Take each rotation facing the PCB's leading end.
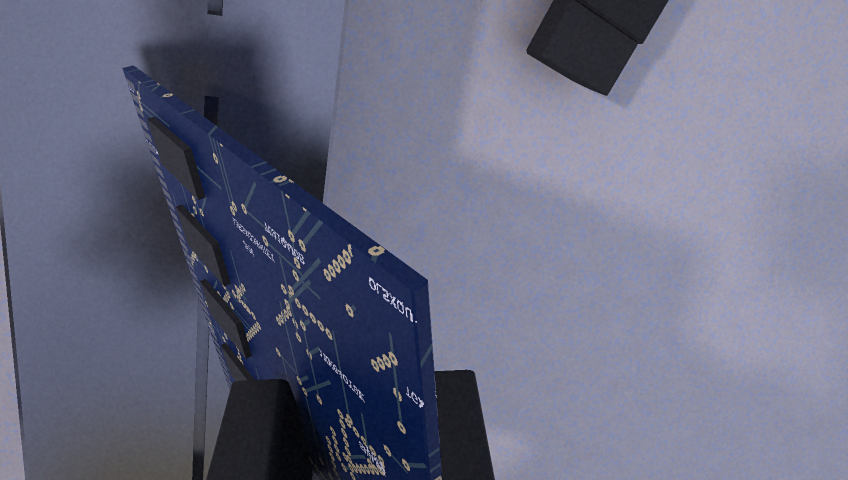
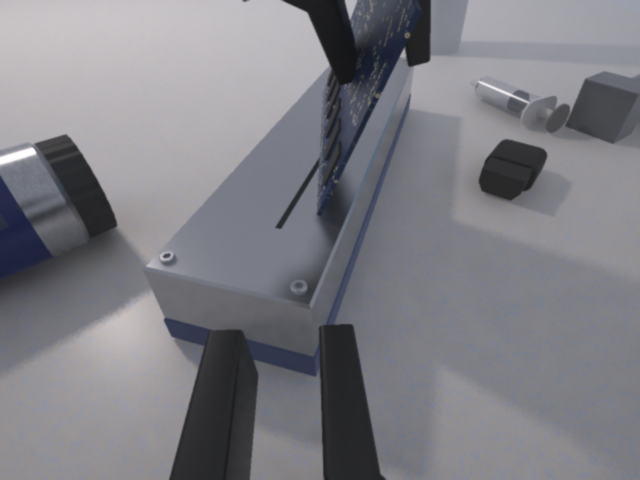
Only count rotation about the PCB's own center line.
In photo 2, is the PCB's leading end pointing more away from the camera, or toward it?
away

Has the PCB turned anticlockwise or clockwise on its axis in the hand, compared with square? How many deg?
1.7° clockwise

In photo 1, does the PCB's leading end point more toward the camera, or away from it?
away
